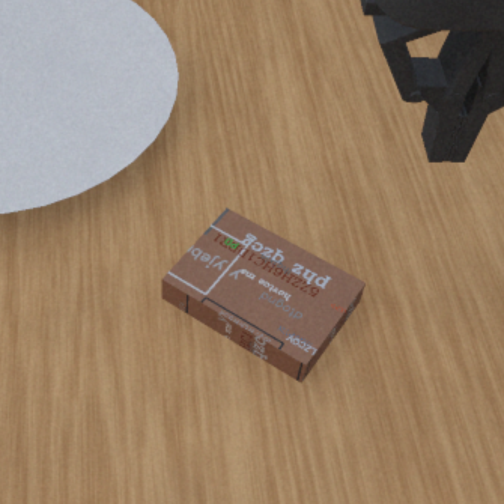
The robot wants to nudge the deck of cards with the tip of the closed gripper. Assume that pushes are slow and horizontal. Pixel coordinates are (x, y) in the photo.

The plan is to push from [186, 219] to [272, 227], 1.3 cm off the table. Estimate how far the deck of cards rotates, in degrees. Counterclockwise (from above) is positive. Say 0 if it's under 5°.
-34
